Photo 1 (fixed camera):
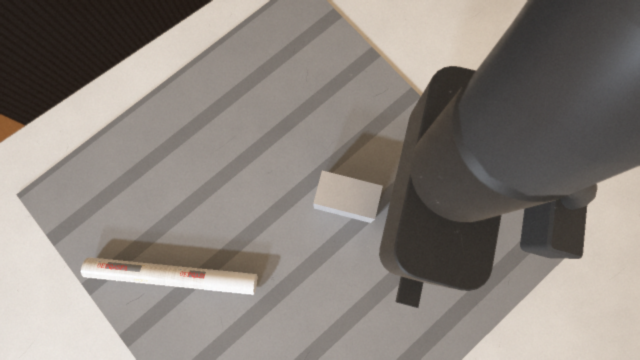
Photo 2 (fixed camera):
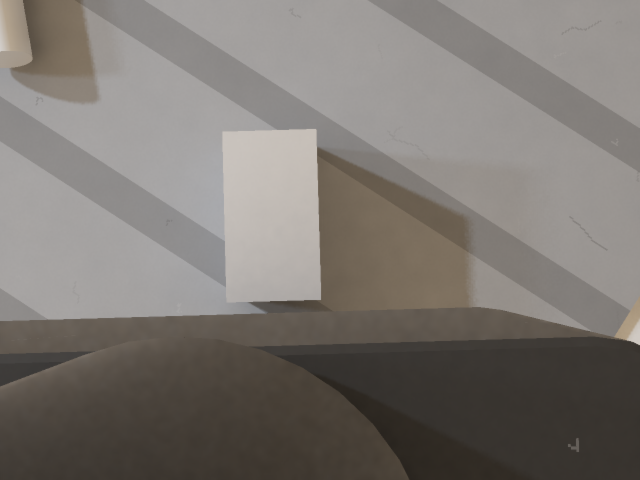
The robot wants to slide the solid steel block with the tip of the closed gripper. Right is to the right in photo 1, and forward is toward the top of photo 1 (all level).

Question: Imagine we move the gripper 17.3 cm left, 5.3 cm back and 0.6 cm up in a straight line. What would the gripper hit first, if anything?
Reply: The solid steel block
